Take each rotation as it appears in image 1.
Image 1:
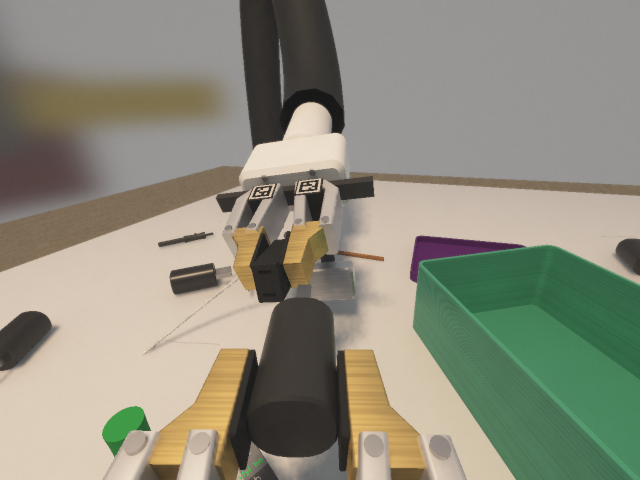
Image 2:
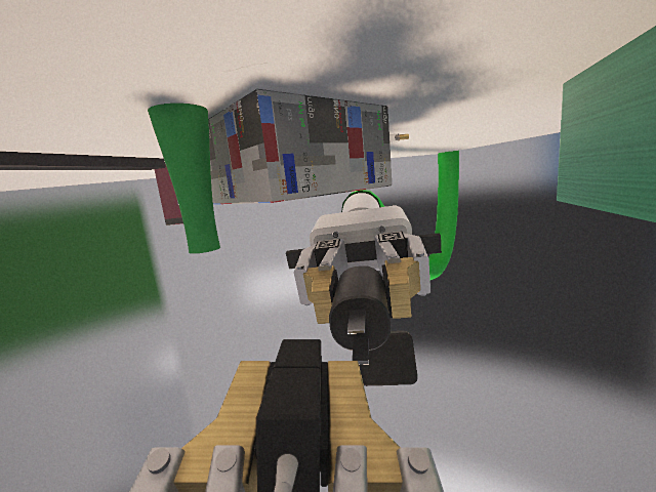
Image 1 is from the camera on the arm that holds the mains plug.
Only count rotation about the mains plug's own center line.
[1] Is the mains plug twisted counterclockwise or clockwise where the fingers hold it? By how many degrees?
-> 0°
